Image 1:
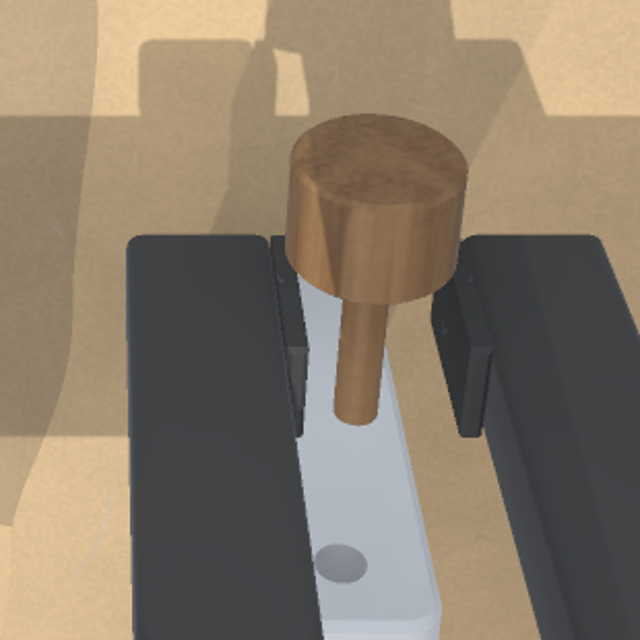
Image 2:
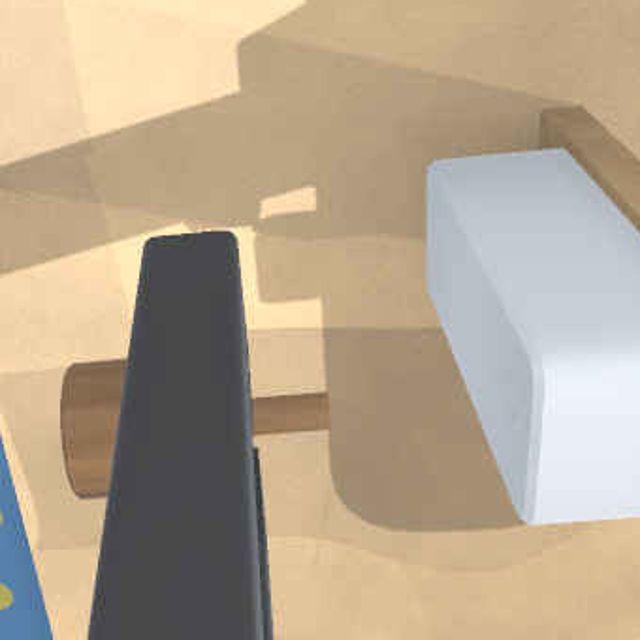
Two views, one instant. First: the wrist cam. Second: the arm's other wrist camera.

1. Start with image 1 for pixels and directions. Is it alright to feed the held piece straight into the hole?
Yes. It's lined up and straight, so guide it straight in.
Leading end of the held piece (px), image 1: (355, 410)
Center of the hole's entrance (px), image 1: (340, 563)
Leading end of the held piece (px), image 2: (328, 410)
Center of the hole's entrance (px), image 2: (510, 395)
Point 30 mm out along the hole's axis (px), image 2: (246, 416)
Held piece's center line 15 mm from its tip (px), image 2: (197, 421)
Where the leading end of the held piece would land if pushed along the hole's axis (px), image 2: (511, 395)
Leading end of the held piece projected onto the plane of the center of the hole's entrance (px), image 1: (341, 564)
